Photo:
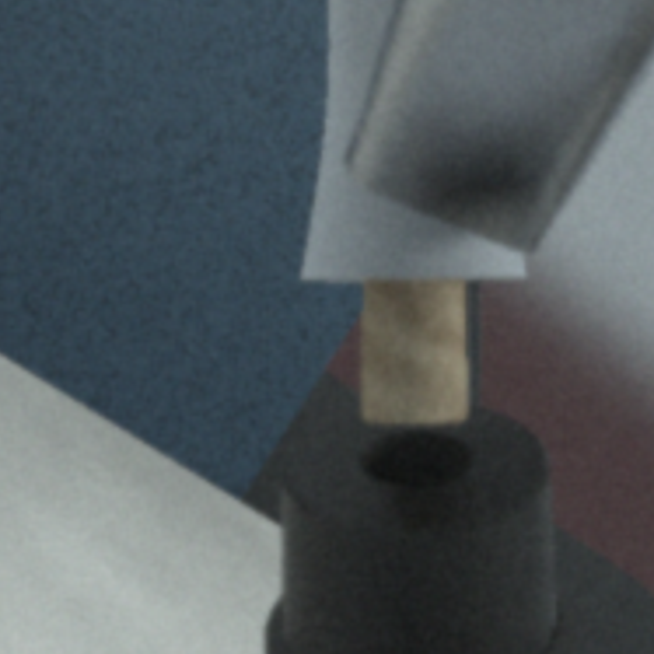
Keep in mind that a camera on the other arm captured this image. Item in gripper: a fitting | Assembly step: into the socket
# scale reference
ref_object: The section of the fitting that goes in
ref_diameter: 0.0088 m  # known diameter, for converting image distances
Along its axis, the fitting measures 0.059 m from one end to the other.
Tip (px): (414, 419)
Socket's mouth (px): (416, 457)
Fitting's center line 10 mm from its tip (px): (413, 284)
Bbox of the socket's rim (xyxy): [359, 430, 473, 487]
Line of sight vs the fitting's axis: 86°
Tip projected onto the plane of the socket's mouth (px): (415, 457)
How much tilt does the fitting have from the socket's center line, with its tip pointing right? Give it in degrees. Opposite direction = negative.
-1
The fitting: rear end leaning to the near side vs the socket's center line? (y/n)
No
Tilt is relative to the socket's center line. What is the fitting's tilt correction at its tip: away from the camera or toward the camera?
The tip needs 20° away from the camera.
